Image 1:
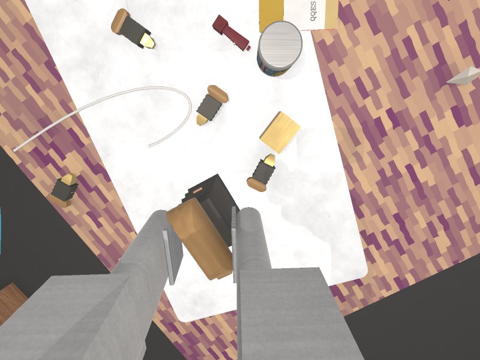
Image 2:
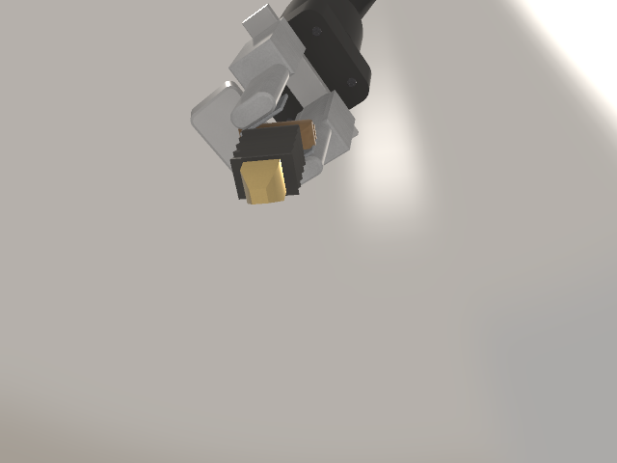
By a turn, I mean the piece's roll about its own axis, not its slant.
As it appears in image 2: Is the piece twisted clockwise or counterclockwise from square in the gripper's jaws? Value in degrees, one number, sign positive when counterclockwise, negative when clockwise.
-27.7
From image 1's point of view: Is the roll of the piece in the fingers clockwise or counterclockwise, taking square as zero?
Counterclockwise
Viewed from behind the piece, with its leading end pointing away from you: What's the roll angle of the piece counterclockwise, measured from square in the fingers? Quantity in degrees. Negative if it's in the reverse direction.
27.7
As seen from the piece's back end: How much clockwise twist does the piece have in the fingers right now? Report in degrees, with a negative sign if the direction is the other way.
-27.7
